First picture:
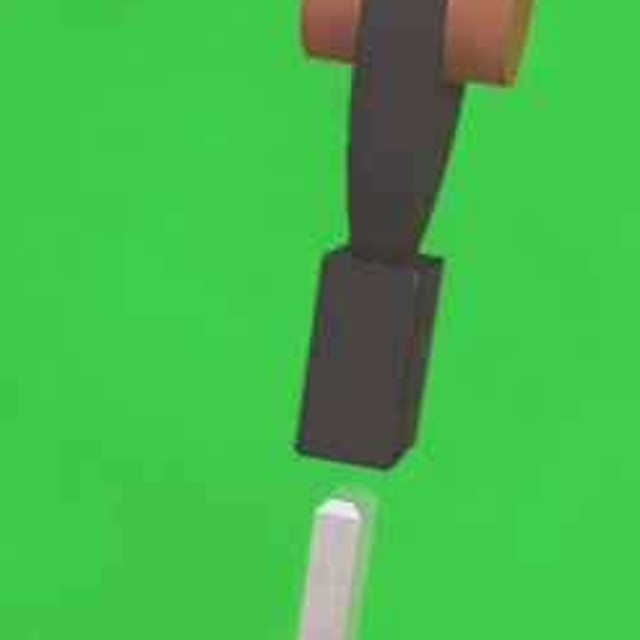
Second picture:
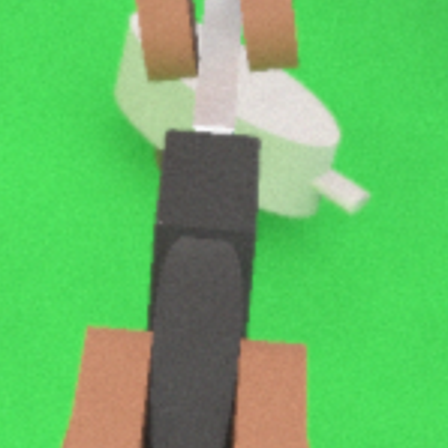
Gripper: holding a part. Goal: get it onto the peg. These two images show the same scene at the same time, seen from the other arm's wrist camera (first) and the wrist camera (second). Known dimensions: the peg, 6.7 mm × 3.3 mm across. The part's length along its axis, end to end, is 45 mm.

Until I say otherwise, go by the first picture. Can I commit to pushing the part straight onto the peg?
Yes. It's lined up and straight, so slide it straight on.
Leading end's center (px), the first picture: [356, 450]
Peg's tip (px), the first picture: [349, 494]
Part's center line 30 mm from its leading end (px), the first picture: [418, 36]
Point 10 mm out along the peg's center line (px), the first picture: [369, 363]
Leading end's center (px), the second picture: [208, 191]
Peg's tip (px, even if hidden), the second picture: [210, 169]
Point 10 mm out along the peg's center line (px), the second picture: [204, 235]
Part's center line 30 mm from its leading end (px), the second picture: [189, 418]
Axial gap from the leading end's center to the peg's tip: 3.4 mm
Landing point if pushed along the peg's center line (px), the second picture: [210, 169]
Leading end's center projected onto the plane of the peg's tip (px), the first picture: [349, 494]
